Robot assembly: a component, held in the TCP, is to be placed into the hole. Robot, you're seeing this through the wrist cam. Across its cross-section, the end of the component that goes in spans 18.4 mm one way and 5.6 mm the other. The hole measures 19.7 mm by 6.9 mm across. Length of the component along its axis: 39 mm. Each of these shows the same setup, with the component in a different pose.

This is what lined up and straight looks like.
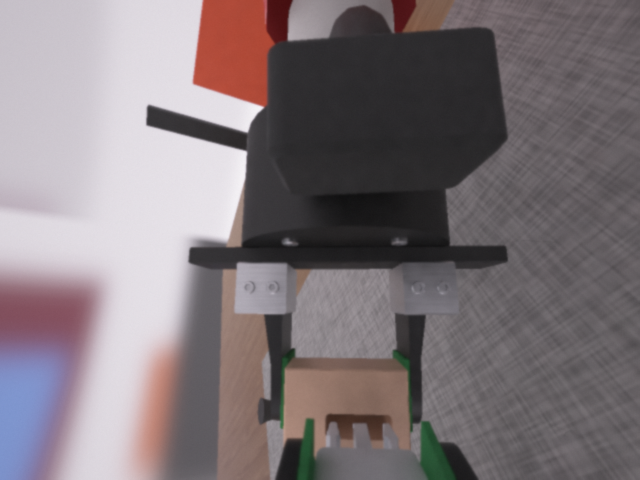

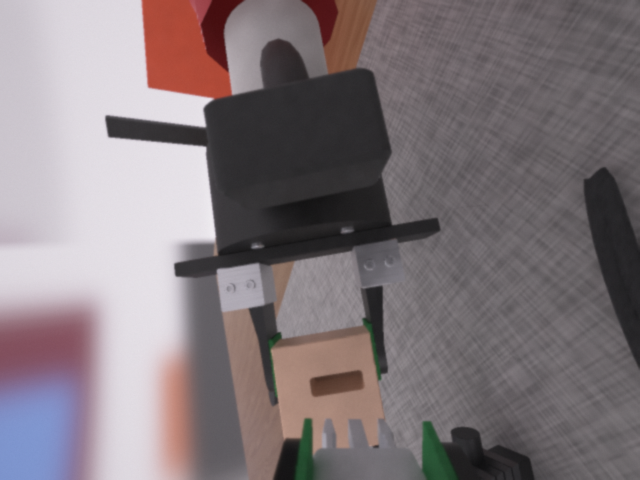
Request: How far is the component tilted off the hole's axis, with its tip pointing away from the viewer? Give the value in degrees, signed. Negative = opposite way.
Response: 0
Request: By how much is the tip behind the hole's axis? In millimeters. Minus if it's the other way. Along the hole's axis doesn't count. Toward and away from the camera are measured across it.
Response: +4.3
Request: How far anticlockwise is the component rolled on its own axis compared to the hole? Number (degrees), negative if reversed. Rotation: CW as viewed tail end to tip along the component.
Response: -10
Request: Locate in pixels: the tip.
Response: (354, 429)
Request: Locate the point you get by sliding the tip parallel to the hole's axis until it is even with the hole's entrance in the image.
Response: (349, 394)
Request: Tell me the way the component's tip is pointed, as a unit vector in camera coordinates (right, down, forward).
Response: [0.00, 0.14, 0.99]

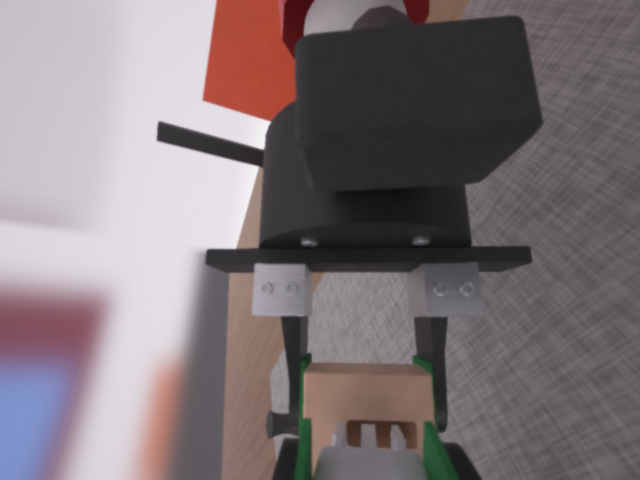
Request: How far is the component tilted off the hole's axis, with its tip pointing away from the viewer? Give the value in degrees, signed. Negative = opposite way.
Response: -1
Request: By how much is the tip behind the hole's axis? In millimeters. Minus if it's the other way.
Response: -1.2
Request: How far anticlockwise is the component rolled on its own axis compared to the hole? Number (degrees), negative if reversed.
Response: 0
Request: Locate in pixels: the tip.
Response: (368, 434)
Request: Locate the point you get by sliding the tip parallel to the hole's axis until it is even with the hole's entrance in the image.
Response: (367, 433)
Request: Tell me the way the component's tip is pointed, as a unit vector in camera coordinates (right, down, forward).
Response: [0.14, 0.20, 0.97]

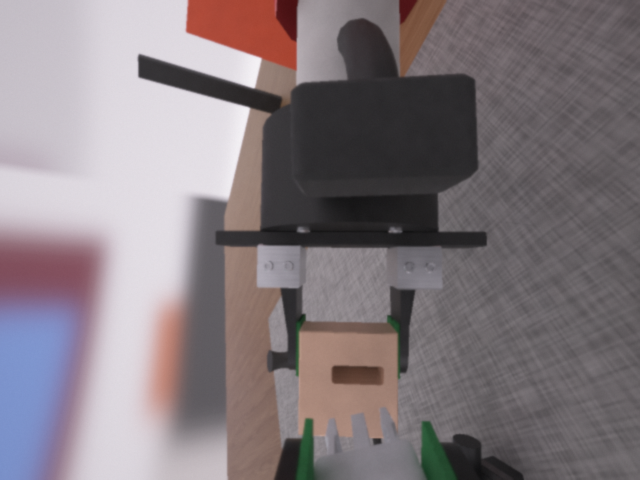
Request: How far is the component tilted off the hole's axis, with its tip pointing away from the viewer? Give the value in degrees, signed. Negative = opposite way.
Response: 0
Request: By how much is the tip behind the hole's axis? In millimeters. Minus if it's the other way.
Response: +1.9
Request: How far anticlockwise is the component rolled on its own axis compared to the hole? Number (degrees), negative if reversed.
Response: +14
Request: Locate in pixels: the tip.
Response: (359, 422)
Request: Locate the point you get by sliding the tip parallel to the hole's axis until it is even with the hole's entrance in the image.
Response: (353, 381)
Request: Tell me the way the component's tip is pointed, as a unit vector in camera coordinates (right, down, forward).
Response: [0.05, 0.06, 1.00]

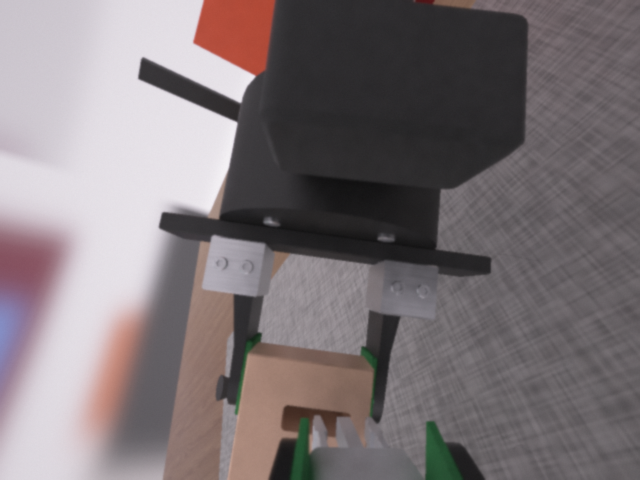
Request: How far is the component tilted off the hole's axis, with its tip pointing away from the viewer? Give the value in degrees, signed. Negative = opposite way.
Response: -3
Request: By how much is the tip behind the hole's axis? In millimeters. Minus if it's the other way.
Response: +2.0
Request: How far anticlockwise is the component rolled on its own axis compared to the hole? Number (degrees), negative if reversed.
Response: +3
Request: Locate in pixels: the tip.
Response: (342, 426)
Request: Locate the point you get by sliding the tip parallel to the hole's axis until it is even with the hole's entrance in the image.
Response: (342, 425)
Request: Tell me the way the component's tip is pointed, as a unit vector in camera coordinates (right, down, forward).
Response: [-0.12, 0.10, 0.99]

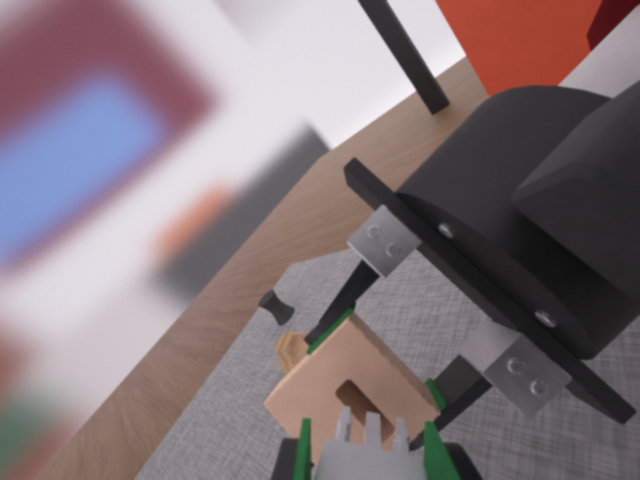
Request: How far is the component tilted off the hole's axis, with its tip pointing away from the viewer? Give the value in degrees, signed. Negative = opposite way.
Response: -3
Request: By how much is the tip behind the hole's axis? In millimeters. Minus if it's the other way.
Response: +0.4
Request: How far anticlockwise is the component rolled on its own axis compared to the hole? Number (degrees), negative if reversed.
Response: +38
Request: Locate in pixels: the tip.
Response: (372, 421)
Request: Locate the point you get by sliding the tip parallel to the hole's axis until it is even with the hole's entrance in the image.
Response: (372, 413)
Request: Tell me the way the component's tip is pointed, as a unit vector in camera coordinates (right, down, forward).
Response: [0.18, 0.04, 0.98]
